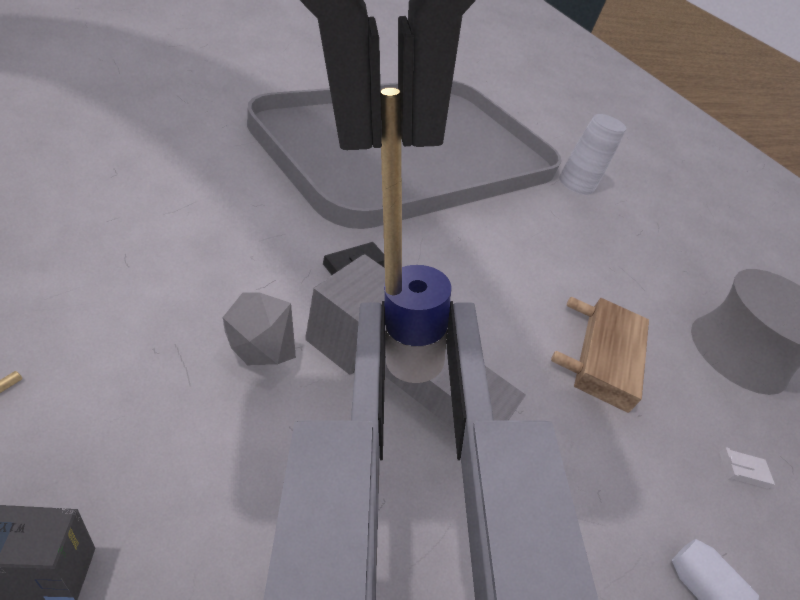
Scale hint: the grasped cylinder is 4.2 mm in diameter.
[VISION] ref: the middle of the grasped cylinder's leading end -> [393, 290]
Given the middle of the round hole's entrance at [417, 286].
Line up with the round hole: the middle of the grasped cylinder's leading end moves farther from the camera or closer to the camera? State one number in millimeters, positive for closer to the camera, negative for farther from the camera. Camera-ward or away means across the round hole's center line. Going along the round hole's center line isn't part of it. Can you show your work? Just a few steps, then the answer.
Tip at [393, 290], round hole at [417, 286]
Gap along the axis ≈ 0.2 mm
Pushed straight in, it lands at [393, 291]
Its miss has a component of 5.2 px closer to the camera
Scale that way ≈ 2.67 px/mm
Offset = 5.2 / 2.67 = 1.9 mm
So: -1.9
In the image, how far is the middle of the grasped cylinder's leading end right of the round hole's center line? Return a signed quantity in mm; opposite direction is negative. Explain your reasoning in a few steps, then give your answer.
Tip at [393, 290], round hole at [417, 286]
Gap along the axis ≈ 0.2 mm
Pushed straight in, it lands at [393, 291]
Its miss has a component of 24.0 px left
Scale that way ≈ 3.96 px/mm
Offset = 24.0 / 3.96 = 6.1 mm
So: -6.1
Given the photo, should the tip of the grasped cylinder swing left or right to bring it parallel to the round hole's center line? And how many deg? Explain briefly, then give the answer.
Tip at [393, 290]
50 mm back along its center line: [390, 92]
If it were straight, that would be at [392, 93]
The difference has a component of 2.3 px left
At about 5.35 px/mm, that's 2.3 / 5.35 = 0.4 mm
Its rear end leans asin(0.4 / 50) = 0° that way
So: 0 degrees
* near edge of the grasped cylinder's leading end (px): [393, 296]
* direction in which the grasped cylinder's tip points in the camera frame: [0.01, 0.73, 0.68]
